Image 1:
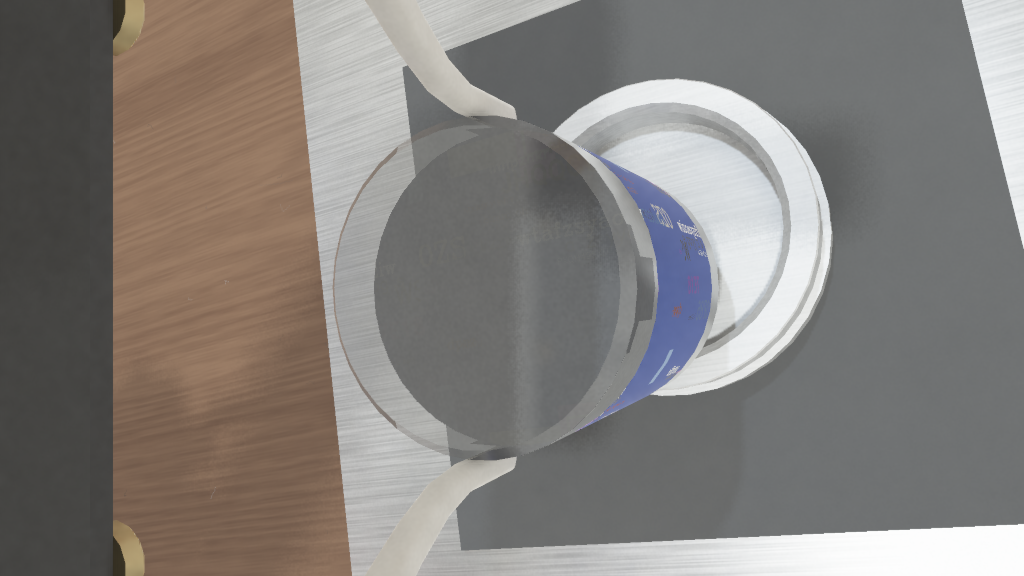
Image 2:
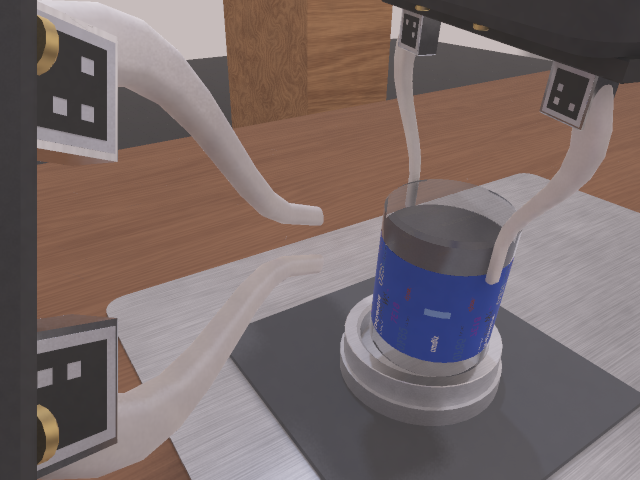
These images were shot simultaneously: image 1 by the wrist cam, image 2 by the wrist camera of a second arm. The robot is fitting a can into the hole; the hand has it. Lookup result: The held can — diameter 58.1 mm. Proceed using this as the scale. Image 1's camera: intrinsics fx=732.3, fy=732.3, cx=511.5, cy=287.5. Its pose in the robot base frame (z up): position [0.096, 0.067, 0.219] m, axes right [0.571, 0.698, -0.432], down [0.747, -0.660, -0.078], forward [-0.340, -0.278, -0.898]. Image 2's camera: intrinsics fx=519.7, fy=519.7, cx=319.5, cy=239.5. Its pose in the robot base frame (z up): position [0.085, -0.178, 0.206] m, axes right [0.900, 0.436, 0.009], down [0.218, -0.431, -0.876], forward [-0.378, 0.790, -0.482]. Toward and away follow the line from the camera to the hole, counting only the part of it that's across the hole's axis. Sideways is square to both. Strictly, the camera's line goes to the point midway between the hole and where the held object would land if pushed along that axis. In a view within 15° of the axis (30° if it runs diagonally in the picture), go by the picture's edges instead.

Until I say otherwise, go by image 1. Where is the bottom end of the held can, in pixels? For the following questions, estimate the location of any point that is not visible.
x=604, y=288

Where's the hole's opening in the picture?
x=649, y=232

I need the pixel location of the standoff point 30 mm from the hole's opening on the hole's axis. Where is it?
x=615, y=213

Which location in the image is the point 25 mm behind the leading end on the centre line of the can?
x=569, y=288

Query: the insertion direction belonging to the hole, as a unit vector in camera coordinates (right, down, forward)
[0.43, 0.08, 0.90]

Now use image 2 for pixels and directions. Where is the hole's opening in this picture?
x=421, y=330

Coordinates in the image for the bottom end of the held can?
x=426, y=335

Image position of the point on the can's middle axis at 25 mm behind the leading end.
x=434, y=296

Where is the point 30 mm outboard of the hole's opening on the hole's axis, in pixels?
x=427, y=284

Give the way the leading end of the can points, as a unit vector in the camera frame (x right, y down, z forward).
[-0.04, 0.84, 0.54]

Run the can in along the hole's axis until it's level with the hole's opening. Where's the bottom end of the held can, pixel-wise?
x=424, y=352

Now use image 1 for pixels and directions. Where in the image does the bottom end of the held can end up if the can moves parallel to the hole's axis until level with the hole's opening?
x=617, y=291

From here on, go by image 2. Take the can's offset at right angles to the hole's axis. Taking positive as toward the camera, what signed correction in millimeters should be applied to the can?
-17.7 mm

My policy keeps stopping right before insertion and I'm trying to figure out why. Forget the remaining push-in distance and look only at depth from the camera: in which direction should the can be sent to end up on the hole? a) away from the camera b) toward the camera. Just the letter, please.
a

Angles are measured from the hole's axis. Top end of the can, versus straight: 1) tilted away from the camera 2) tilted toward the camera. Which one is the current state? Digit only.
2

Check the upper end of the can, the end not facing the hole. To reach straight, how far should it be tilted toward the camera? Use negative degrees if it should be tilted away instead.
-3.5°

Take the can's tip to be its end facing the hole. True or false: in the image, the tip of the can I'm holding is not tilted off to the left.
False

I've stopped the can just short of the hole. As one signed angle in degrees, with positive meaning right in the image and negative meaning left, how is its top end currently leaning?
2.8°
